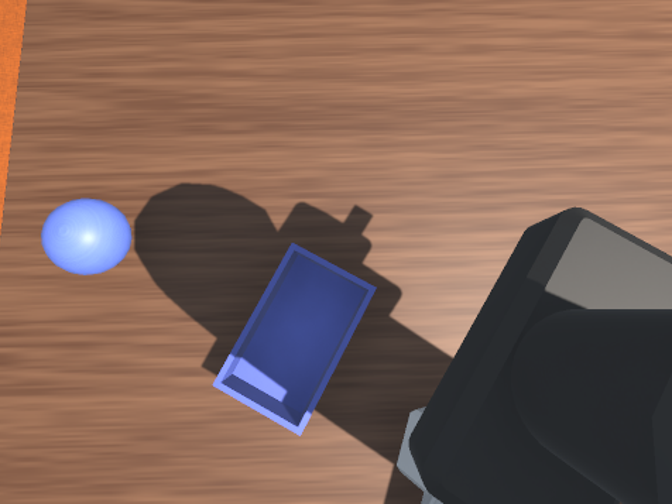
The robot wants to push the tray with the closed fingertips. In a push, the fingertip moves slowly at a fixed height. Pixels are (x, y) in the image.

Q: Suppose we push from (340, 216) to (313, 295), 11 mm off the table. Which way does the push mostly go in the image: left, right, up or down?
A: down

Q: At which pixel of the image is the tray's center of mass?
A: (298, 332)

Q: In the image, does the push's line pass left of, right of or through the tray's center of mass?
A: Through it

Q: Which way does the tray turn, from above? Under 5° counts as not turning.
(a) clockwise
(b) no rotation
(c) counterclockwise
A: b
